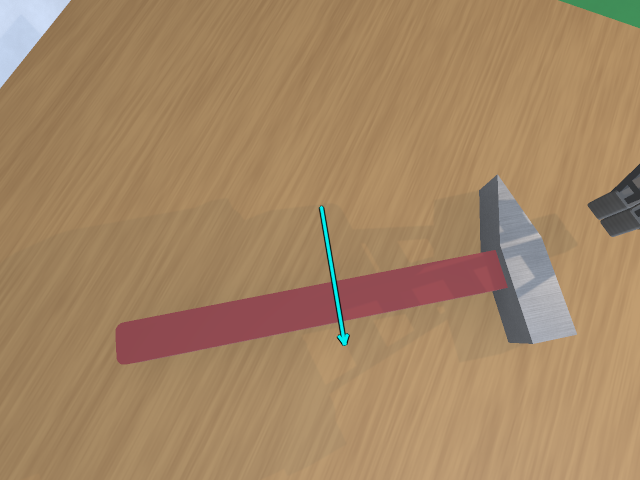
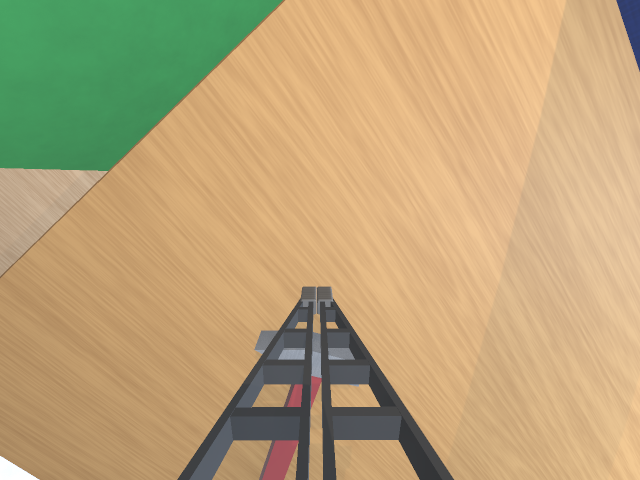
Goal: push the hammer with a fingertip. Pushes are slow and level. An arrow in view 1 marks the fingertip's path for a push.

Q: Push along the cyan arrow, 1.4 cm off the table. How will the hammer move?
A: It slides, and turns counterclockwise by about 25° (seen from above).
